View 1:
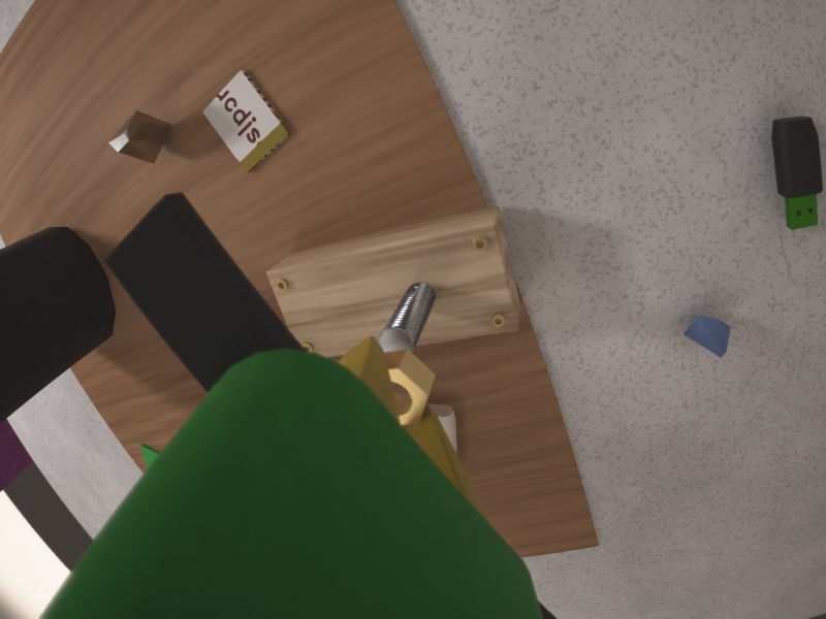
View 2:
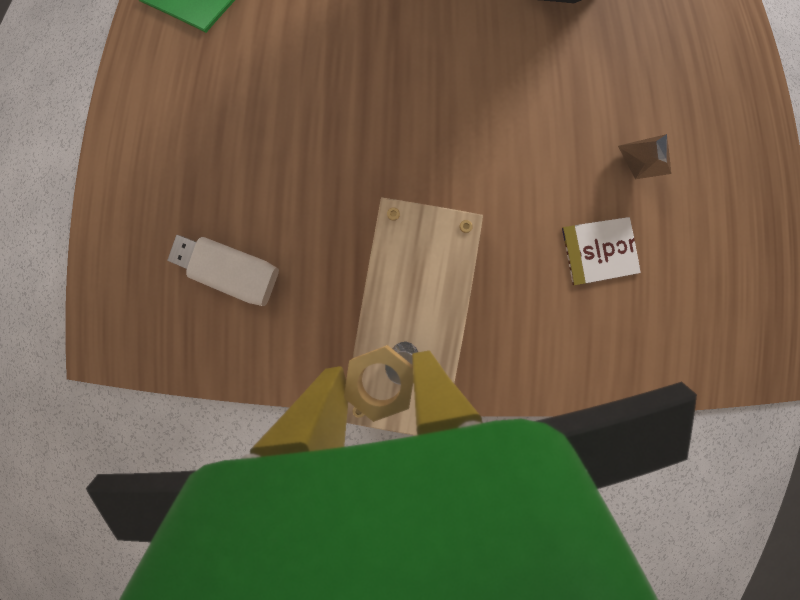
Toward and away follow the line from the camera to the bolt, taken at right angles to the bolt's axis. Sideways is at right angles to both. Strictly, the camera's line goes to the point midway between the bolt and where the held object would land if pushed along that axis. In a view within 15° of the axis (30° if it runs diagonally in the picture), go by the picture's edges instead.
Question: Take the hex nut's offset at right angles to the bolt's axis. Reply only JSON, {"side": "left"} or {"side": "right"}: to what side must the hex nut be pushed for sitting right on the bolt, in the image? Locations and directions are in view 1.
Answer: {"side": "left"}

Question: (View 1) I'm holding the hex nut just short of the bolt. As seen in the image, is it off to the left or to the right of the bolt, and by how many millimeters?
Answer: To the right, 4.9 mm

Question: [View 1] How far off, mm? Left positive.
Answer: -4.9 mm

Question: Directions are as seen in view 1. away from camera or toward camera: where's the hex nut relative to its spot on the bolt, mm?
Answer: away from camera, 1.9 mm

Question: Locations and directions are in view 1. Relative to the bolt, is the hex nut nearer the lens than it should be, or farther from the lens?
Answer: Farther

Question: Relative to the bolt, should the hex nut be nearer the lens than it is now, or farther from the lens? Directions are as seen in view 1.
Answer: Nearer
